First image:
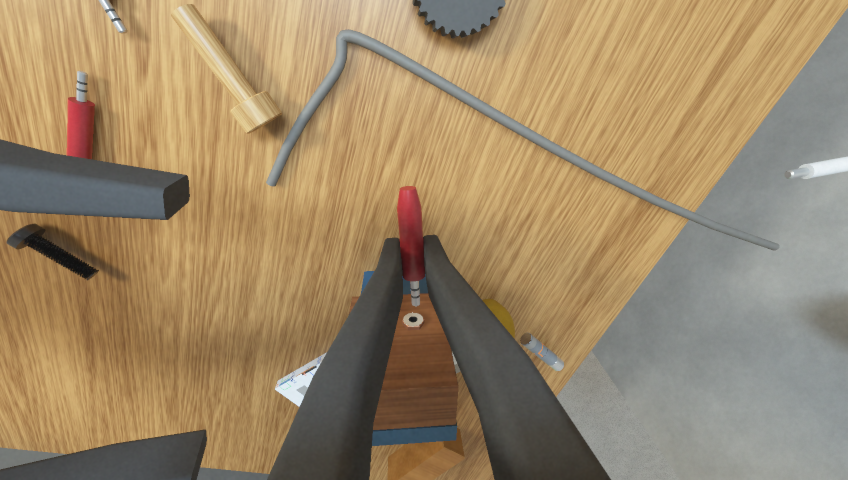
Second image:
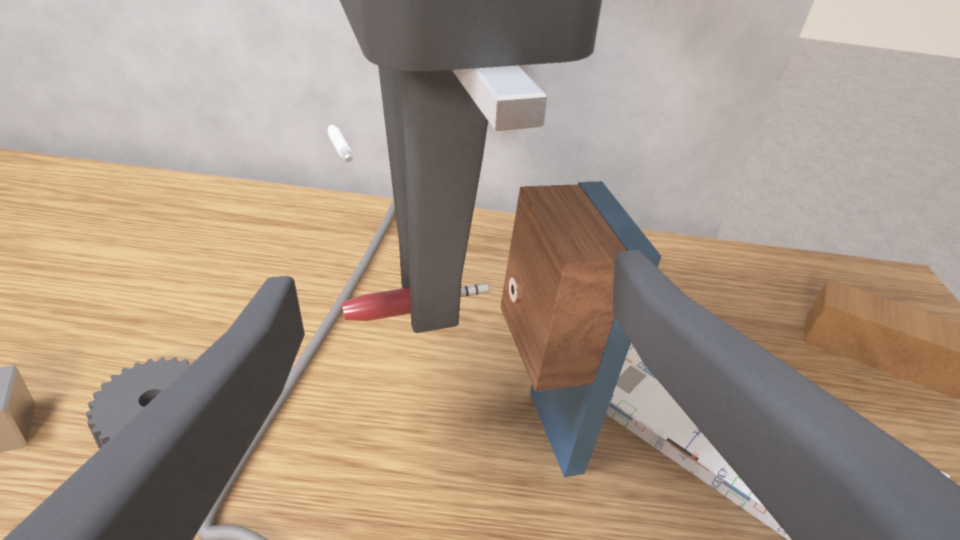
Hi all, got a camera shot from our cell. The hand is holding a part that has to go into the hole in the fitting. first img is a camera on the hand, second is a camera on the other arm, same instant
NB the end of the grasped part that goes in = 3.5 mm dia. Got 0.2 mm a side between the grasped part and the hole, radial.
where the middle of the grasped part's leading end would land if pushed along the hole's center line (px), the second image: [512, 285]

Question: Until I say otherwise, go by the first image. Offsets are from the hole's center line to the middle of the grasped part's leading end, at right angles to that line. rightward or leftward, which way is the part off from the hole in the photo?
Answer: rightward

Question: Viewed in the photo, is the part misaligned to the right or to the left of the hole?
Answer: Right
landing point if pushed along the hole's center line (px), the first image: [416, 320]
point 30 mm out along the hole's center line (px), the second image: [428, 296]
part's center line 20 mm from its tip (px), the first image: [413, 262]

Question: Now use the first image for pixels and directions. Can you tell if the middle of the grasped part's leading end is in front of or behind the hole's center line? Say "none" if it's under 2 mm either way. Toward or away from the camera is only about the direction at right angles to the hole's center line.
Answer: none
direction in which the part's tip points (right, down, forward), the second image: [0.95, -0.15, 0.26]
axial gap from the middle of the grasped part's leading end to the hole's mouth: 9 mm
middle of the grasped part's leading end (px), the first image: [416, 304]
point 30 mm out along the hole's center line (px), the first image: [412, 259]
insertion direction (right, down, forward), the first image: [0.00, 0.89, 0.46]
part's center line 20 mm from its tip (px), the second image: [432, 296]

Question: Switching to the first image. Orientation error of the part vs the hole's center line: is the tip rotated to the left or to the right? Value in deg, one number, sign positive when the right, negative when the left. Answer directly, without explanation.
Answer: 3

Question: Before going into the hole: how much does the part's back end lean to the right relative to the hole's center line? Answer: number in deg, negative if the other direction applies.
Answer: -3
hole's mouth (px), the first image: [413, 319]
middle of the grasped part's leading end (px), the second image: [488, 287]
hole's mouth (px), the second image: [512, 289]

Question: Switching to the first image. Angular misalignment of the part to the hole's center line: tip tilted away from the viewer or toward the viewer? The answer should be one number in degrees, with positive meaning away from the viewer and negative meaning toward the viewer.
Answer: -3
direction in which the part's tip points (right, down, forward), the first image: [0.05, 0.91, 0.41]

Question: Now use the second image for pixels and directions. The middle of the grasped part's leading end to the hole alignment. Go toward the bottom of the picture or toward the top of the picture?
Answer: down

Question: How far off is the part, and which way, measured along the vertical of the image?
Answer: 1 mm toward the top
